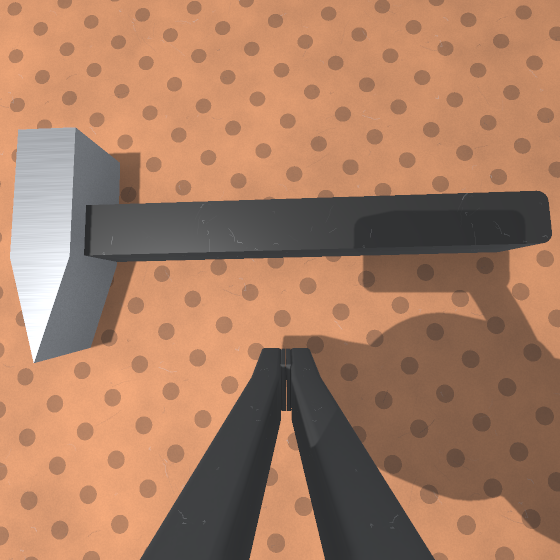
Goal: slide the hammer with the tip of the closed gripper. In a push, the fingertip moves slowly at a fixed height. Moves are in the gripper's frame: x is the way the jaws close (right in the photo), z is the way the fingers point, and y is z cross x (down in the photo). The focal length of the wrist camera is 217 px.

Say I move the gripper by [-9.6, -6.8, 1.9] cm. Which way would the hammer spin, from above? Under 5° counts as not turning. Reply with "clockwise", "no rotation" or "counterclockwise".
counterclockwise

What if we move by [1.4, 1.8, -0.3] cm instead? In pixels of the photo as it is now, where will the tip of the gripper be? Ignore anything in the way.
[315, 405]

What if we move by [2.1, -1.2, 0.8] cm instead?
[326, 339]

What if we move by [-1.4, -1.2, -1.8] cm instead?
[251, 368]
